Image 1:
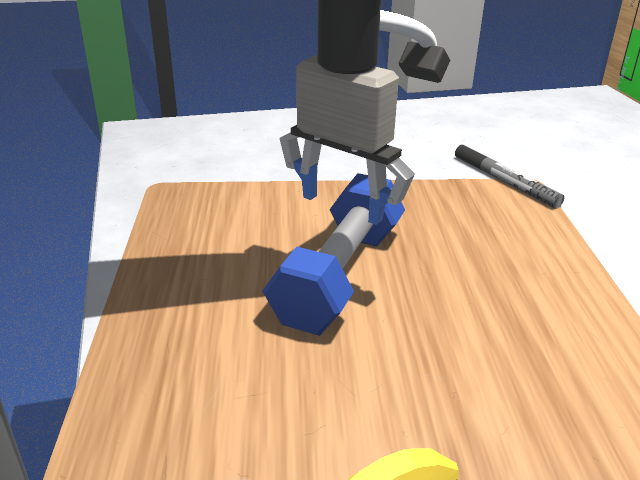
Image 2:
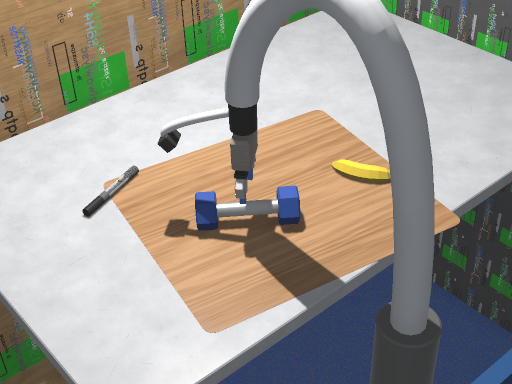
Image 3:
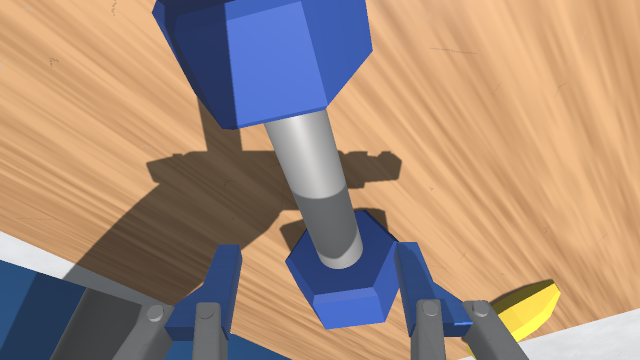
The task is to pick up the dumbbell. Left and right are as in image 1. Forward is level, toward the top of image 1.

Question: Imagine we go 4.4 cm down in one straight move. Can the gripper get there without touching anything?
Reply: Yes.
